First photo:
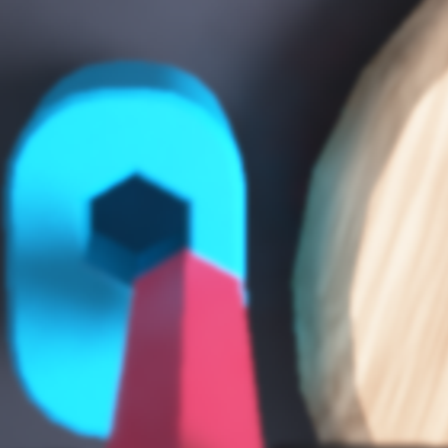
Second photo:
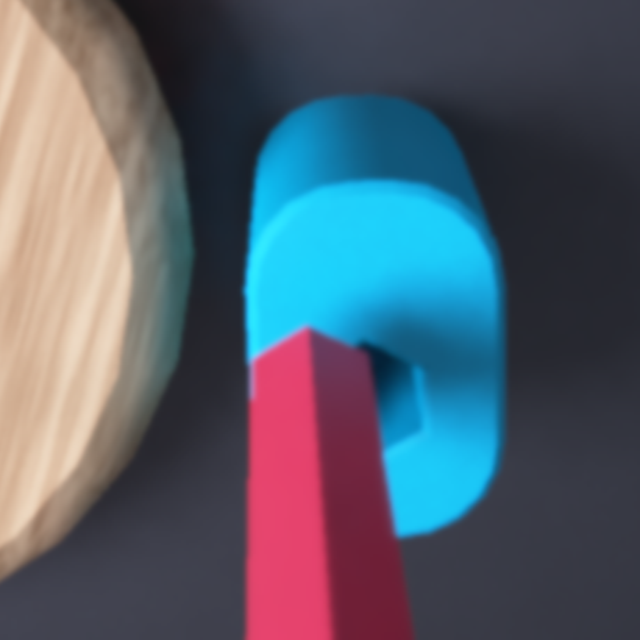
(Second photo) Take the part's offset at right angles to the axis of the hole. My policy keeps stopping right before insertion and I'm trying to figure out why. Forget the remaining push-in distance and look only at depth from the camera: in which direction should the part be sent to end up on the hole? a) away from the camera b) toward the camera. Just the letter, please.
a
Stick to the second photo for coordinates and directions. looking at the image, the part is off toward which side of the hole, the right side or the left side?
the left side
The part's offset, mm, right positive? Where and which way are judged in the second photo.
-5.2 mm
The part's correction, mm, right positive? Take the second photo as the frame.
5.2 mm
